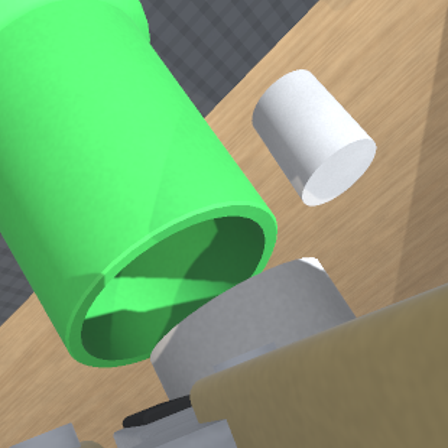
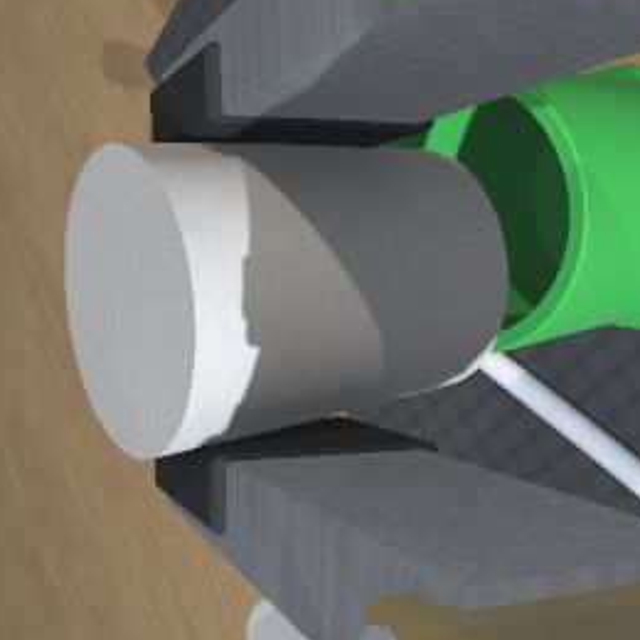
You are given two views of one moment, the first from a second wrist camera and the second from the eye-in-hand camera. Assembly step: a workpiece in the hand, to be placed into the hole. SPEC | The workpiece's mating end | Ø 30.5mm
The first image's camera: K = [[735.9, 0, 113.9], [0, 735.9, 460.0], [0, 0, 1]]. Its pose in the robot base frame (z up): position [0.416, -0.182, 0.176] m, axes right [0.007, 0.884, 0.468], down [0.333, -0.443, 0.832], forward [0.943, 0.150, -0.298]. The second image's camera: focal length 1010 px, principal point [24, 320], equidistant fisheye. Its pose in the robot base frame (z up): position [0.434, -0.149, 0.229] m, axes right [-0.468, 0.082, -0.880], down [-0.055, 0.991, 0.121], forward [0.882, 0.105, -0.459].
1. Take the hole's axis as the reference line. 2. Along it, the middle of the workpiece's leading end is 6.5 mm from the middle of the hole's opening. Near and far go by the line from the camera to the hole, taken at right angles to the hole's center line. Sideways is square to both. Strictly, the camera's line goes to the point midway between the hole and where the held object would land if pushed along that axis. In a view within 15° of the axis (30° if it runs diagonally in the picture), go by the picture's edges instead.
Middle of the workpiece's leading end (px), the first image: [233, 314]
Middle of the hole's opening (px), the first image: [174, 295]
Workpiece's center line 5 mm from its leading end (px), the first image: [249, 343]
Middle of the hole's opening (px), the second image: [463, 209]
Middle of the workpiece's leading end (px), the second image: [425, 268]
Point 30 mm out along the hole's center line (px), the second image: [290, 223]
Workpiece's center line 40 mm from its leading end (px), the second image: [124, 301]
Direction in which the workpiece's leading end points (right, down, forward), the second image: [0.95, -0.11, 0.30]
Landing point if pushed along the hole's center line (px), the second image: [457, 263]
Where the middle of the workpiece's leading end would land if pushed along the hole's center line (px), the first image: [211, 282]
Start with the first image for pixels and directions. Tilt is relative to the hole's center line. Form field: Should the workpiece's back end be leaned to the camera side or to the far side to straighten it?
The back end should be leaned 9.2° to the camera side.
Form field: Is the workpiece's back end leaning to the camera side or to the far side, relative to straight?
The back end leans 9.2° to the far side.
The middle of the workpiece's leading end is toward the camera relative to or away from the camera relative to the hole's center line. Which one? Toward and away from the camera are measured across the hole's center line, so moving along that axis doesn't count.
Away
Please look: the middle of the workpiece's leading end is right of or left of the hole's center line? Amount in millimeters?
Right, 5.7 mm
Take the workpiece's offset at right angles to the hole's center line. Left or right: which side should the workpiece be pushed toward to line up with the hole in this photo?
left
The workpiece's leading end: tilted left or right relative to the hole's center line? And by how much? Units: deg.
Right, 3.7°
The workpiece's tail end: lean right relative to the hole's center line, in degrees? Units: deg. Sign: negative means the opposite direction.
-3.7
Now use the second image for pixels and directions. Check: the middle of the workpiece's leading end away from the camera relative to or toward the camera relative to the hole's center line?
Away
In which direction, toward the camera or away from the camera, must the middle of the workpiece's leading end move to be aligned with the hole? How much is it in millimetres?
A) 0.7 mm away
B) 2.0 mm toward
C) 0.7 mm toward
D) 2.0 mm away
B
